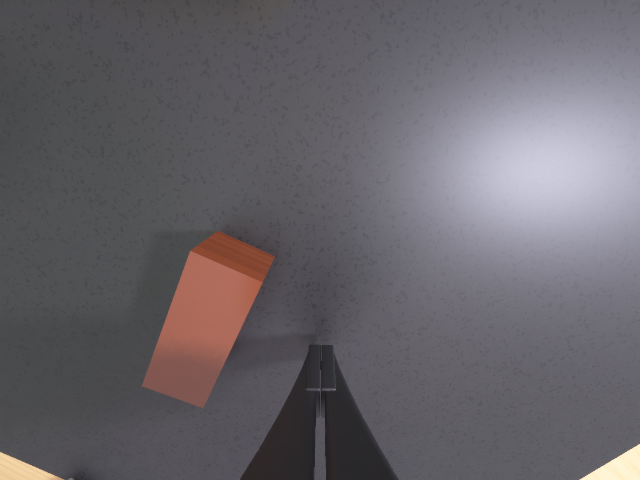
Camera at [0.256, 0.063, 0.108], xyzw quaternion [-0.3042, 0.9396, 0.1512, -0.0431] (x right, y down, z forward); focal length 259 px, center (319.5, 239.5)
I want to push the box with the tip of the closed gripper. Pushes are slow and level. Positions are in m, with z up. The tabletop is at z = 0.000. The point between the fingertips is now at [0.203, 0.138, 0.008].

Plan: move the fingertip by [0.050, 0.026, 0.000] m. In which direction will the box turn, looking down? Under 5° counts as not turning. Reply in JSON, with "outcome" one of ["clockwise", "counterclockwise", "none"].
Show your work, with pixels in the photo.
The push goes from [321, 357] to [203, 341].
In the photo, it goes mostly left.
The center of mass is at [210, 319]. Projected to the push's height, it's at [214, 313].
The push's line passes below the center of mass.
Pushing left, below the center of mass, turns it clockwise.
Answer: {"outcome": "clockwise"}
